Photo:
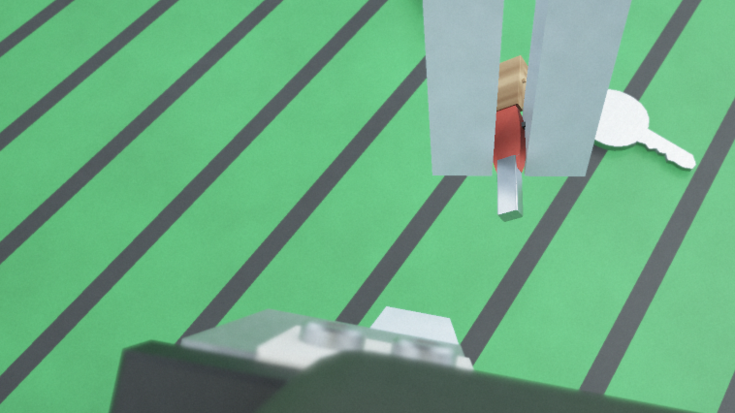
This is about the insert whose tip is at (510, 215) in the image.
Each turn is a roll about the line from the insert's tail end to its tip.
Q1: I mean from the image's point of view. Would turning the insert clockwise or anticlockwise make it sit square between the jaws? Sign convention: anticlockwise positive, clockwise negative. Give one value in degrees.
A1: -29
